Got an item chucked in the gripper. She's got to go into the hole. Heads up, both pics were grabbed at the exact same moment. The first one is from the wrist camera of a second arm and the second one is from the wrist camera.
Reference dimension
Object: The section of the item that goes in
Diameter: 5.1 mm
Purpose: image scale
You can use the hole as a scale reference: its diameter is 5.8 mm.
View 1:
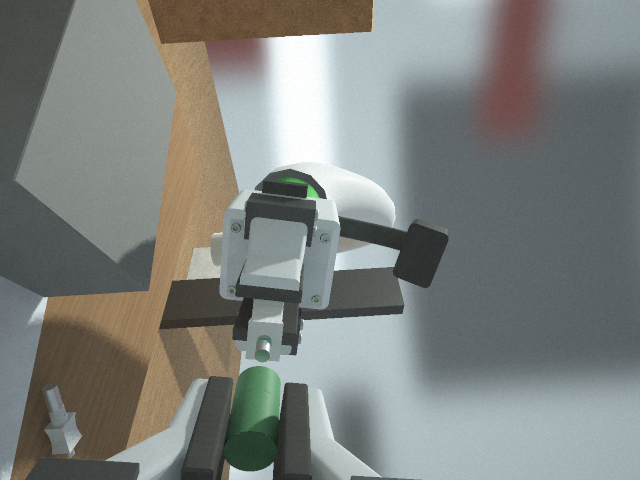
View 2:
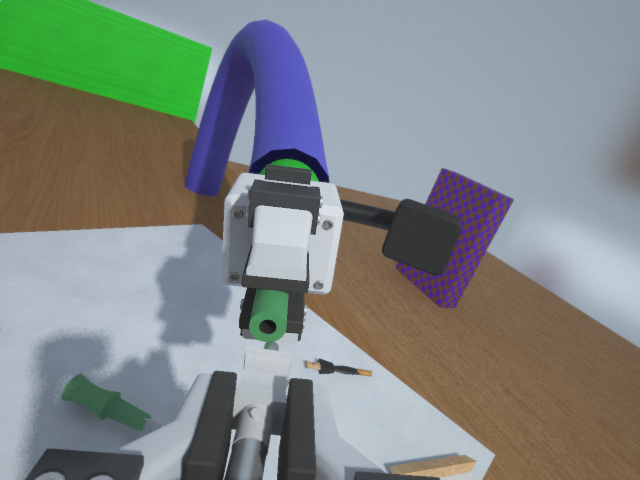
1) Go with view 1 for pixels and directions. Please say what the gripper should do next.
Tilt the item's tail end 3.6° closer to the camera, pivoting on its tip. Move the item 0.0022 m farther from the camera. Then slide it straight in.

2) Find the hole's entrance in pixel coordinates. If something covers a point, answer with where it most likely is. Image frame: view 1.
(258, 384)

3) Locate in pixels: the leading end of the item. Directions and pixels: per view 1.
(262, 356)

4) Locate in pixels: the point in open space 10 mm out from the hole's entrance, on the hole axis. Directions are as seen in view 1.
(261, 362)

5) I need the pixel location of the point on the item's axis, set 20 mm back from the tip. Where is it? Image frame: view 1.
(266, 325)

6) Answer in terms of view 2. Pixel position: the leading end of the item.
(271, 346)

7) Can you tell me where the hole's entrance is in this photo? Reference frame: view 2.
(267, 327)

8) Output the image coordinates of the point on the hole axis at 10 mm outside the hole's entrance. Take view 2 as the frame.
(265, 345)

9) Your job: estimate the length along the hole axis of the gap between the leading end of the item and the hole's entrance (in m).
0.0107

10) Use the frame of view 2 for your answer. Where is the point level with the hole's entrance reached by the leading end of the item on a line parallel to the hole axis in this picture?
(273, 327)

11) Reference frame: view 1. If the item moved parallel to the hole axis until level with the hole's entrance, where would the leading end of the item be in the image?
(259, 378)
